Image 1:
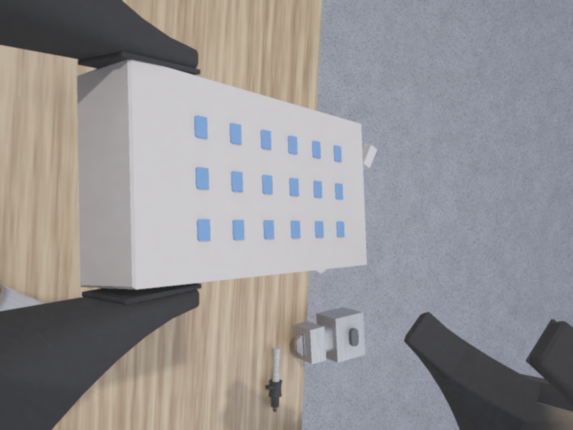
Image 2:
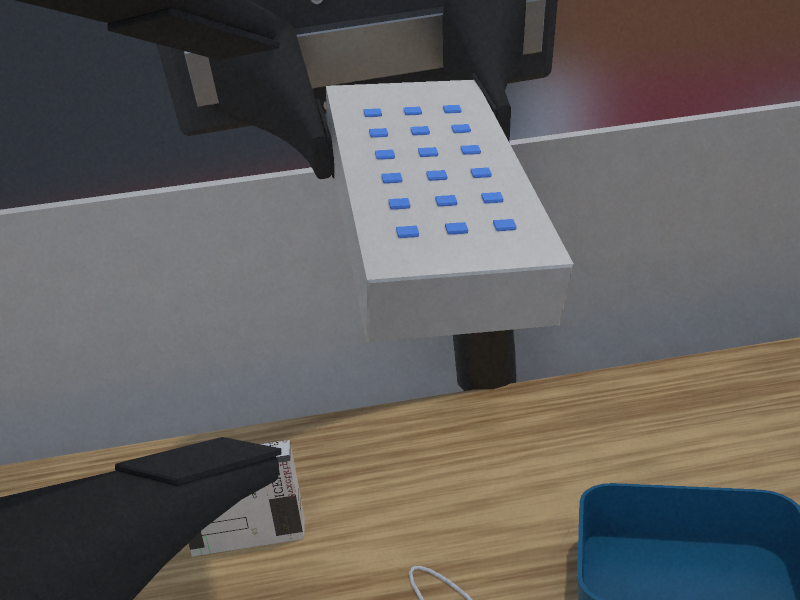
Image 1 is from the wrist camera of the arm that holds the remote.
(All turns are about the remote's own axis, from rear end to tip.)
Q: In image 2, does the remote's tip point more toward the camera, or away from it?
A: Toward
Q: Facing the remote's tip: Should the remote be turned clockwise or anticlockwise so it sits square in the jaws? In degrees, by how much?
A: 5 degrees anticlockwise
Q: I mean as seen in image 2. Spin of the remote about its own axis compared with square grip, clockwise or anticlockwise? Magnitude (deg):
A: 5 degrees clockwise
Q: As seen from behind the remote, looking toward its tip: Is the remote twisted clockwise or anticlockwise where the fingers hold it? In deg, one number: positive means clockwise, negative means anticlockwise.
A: -5
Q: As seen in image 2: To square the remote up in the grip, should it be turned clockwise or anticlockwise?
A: Anticlockwise
